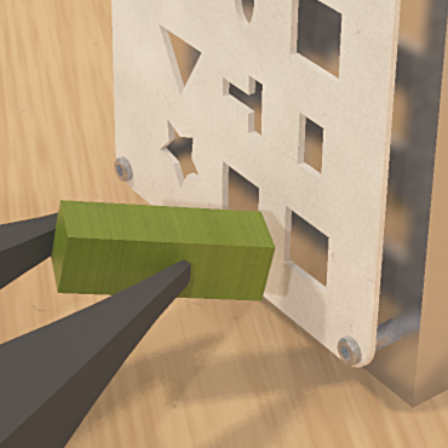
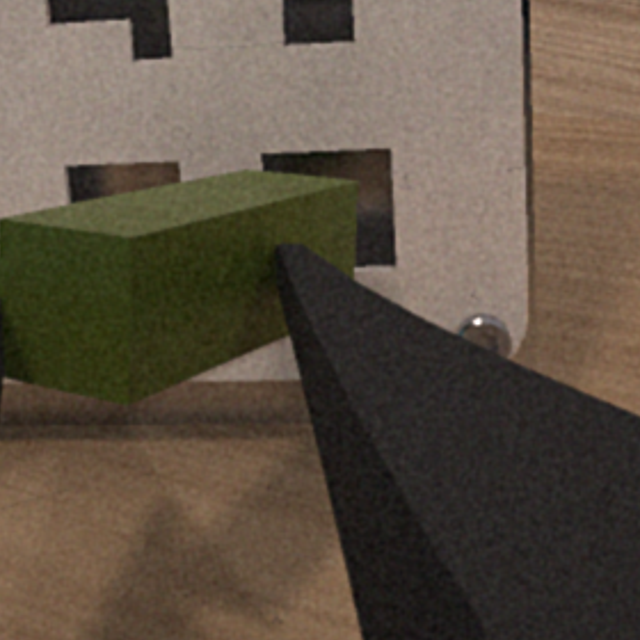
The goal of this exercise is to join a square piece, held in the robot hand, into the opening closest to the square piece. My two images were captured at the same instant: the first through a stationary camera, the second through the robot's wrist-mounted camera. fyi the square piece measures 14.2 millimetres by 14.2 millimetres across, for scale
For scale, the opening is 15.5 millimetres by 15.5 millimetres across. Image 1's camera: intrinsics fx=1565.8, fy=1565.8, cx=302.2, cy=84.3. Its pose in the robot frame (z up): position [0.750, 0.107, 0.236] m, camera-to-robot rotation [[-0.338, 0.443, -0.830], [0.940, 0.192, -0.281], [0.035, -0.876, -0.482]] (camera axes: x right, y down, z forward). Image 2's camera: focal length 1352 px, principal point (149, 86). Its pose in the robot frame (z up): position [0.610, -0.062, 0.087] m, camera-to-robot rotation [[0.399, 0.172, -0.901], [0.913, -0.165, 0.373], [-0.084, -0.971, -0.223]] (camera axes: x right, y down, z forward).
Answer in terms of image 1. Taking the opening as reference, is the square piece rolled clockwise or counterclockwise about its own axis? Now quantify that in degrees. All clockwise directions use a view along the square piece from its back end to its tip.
clockwise, 3°

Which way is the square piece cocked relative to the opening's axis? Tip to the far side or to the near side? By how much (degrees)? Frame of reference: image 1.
near side, 11°

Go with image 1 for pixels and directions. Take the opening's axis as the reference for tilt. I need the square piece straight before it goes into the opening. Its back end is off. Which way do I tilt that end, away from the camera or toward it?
Toward the camera.

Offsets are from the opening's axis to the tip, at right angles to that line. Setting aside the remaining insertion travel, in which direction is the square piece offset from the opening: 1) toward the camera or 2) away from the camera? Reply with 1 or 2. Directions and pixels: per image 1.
2

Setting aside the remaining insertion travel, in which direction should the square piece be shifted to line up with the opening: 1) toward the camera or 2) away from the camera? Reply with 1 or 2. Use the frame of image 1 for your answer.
1

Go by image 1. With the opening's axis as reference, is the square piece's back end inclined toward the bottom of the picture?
no

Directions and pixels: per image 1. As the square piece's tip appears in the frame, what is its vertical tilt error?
Tip tilted down

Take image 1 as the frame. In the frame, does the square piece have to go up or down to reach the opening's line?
It has to go down in the frame.

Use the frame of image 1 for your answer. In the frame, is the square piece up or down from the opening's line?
It's up from the line in the frame.
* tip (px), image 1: (261, 255)
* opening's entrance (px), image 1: (305, 250)
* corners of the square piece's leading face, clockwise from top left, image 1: (261, 211), (275, 247), (261, 301), (248, 263)
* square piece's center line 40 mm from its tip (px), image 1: (83, 247)
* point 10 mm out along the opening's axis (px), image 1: (270, 265)
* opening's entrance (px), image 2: (328, 212)
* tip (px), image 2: (298, 236)
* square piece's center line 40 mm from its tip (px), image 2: (96, 298)
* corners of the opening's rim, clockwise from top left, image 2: (260, 153), (391, 148), (396, 271), (268, 274)
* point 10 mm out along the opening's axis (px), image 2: (327, 240)
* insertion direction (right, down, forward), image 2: [0.15, -0.23, 0.96]
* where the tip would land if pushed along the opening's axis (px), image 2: (301, 208)
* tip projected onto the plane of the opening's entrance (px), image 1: (296, 241)

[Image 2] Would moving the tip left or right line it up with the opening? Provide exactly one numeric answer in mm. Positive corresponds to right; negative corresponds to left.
+3.3

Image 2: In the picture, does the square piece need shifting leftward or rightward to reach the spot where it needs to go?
It needs shifting rightward.
